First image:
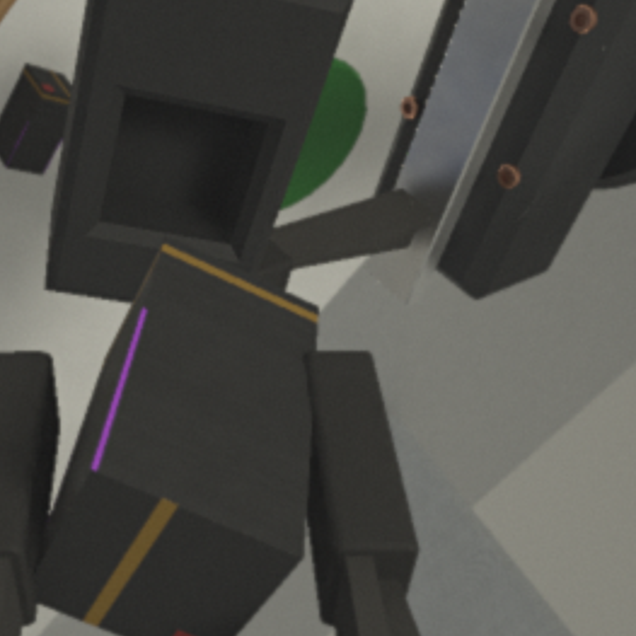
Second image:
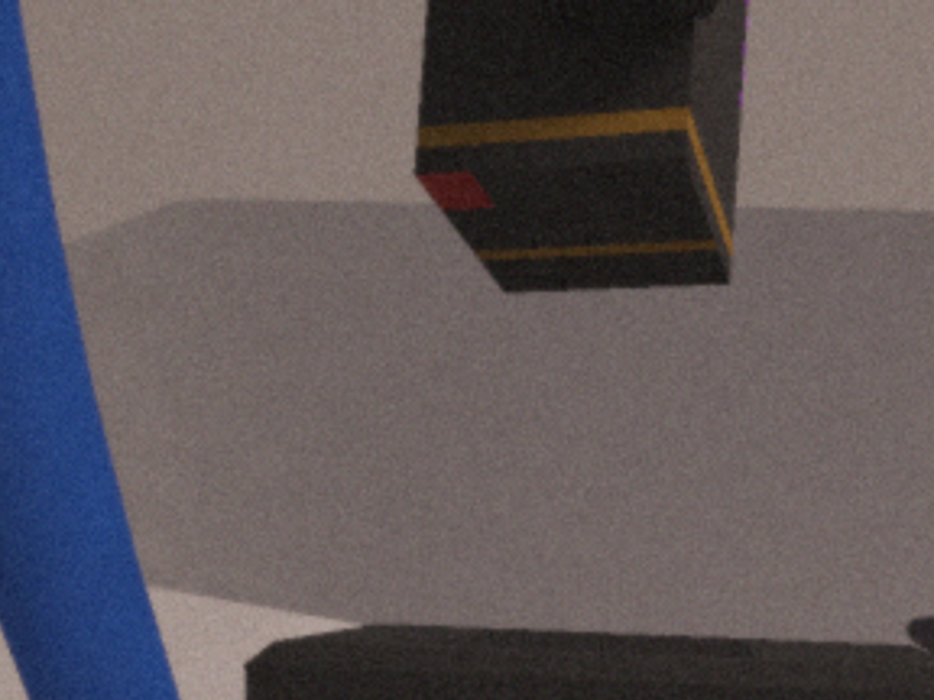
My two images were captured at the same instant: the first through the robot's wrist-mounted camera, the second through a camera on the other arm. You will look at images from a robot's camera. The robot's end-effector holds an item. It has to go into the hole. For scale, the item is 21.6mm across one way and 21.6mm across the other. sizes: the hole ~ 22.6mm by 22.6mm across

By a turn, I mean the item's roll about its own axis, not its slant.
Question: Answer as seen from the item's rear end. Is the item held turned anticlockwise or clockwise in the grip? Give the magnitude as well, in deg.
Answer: clockwise, 24 degrees

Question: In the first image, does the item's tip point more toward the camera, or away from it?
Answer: away
